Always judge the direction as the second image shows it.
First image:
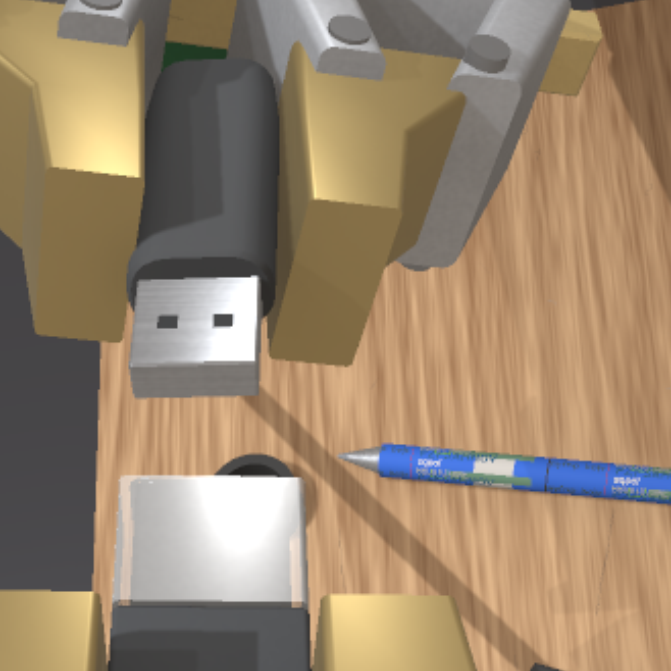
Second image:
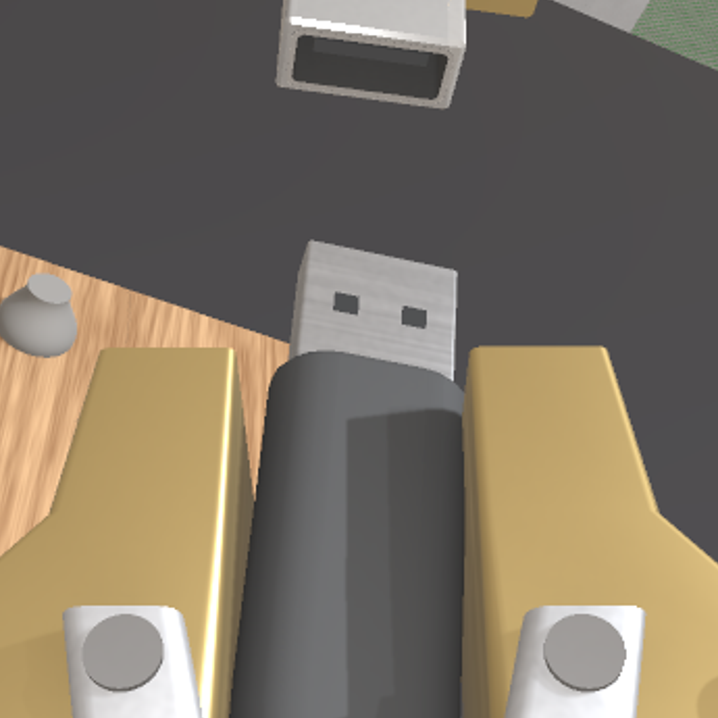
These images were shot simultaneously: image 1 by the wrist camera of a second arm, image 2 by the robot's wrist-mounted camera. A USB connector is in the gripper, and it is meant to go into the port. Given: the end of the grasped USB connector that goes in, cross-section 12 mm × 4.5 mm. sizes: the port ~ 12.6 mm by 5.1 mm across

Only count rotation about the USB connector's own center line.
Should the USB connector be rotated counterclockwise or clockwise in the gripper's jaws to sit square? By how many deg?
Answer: counterclockwise, 13 degrees
